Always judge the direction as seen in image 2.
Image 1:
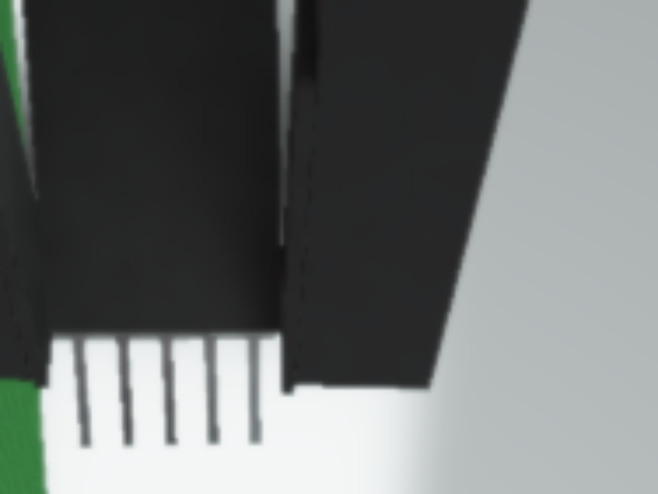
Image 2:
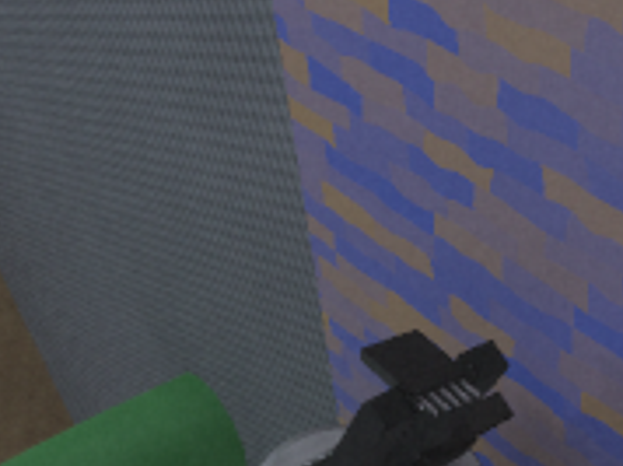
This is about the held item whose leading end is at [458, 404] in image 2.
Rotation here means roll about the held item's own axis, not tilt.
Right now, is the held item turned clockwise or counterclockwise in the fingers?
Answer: clockwise
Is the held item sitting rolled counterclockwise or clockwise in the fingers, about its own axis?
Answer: clockwise
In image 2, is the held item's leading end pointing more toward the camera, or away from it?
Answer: toward
